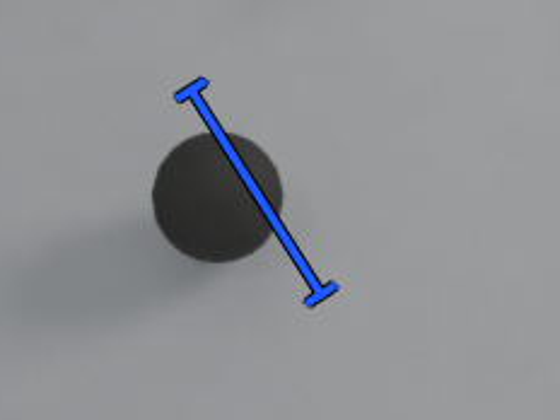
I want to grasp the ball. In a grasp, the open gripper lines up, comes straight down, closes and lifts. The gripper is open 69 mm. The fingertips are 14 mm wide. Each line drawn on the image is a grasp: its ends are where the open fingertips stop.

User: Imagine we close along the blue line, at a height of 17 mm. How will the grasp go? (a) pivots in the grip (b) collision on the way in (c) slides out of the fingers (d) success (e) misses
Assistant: d
